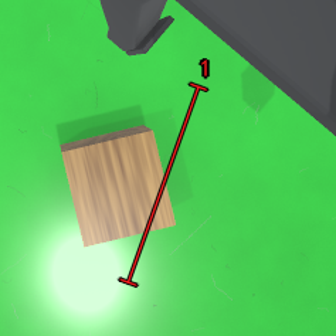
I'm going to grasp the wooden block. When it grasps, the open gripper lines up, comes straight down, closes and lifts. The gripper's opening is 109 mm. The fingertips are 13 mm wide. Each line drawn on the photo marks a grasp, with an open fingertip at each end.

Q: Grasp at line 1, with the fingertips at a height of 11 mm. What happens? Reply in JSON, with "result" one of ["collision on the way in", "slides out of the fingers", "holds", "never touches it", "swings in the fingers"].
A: {"result": "slides out of the fingers"}
